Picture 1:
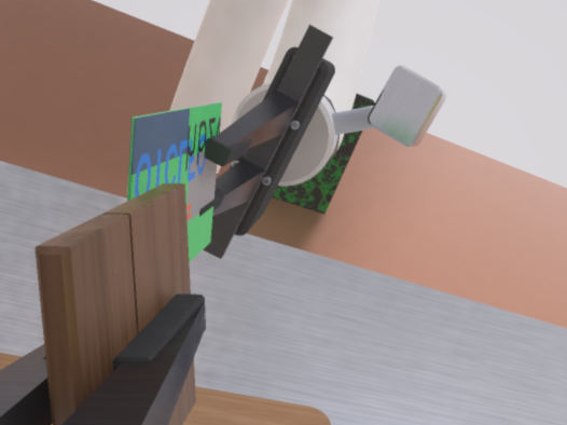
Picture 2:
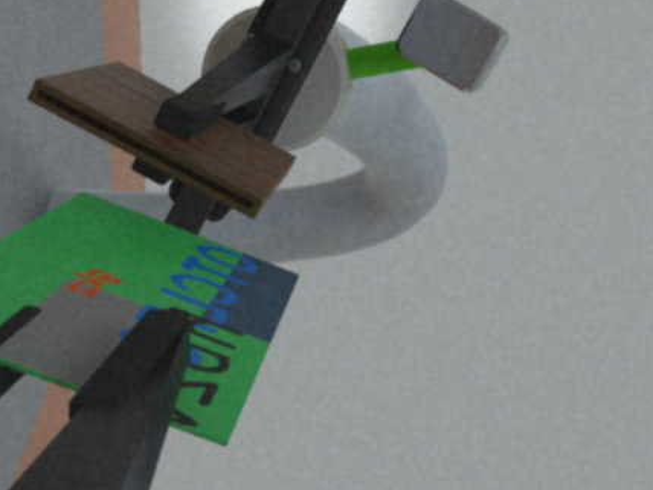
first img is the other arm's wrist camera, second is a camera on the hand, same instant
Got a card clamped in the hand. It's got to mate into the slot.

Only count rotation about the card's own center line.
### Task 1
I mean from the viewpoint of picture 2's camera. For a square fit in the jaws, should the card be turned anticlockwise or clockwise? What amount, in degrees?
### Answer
anticlockwise, 20°
